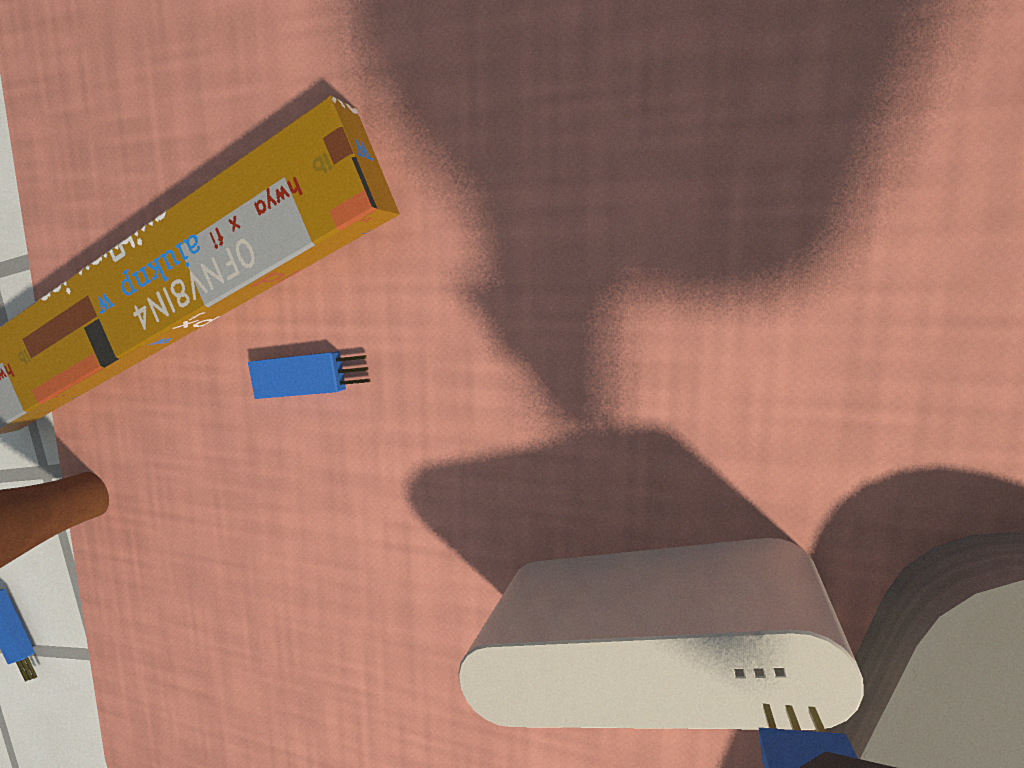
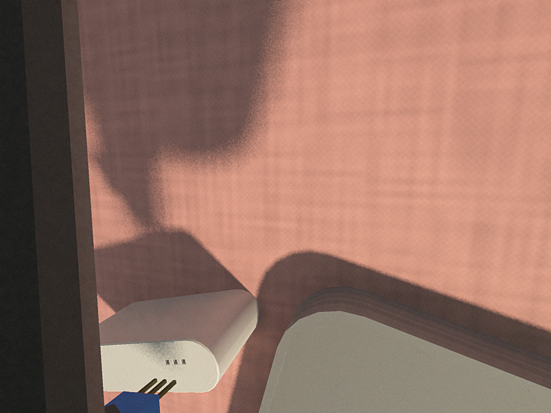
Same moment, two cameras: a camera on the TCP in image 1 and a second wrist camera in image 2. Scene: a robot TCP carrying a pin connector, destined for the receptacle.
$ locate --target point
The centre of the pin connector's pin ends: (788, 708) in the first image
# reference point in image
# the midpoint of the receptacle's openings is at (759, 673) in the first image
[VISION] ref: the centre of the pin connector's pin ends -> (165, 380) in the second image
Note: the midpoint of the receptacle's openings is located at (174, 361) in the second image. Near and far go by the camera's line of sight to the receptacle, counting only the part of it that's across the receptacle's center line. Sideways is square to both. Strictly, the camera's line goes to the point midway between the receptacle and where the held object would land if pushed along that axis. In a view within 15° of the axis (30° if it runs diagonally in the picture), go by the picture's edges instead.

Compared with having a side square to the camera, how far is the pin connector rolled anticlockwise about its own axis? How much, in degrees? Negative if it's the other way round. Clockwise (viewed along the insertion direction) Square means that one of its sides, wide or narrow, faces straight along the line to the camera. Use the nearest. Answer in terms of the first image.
-14

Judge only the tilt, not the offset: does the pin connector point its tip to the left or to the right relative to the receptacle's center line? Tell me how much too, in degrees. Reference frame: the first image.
left, 4 degrees

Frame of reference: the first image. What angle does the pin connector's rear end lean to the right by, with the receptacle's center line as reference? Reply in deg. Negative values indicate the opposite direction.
4

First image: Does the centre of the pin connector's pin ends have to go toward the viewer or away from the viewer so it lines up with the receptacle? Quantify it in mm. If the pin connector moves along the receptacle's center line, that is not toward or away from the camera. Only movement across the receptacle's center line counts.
away, 0.2 mm

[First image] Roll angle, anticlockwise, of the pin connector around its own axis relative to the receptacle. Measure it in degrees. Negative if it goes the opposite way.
-7

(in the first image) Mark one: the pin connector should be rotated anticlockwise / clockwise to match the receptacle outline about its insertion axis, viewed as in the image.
anticlockwise

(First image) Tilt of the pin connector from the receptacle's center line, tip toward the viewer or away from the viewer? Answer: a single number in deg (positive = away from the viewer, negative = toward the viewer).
9

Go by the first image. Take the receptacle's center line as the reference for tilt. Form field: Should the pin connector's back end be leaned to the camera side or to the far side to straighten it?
The back end should be leaned 9° to the far side.

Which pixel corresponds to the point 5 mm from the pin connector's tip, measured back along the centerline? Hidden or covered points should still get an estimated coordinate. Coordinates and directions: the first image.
(797, 732)

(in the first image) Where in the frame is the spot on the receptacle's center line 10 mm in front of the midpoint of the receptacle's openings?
(768, 728)

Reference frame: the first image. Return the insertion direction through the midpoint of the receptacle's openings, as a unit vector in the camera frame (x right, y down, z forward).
[0.31, -0.17, 0.94]

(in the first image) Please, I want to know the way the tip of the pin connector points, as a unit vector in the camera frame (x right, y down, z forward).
[0.28, 0.01, 0.96]

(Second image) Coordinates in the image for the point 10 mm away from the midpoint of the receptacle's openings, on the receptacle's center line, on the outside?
(146, 391)

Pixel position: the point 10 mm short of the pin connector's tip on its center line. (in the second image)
(132, 409)

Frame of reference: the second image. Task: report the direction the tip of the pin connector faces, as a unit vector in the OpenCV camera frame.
[0.28, 0.01, 0.96]

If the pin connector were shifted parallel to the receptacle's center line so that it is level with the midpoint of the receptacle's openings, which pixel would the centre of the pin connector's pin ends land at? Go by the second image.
(183, 361)

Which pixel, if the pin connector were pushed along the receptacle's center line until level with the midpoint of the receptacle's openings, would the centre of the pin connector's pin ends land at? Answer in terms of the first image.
(780, 671)

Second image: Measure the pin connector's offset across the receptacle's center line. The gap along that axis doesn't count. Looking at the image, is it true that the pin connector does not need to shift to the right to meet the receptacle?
Yes

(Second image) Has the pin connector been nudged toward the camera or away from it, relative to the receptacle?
Toward it
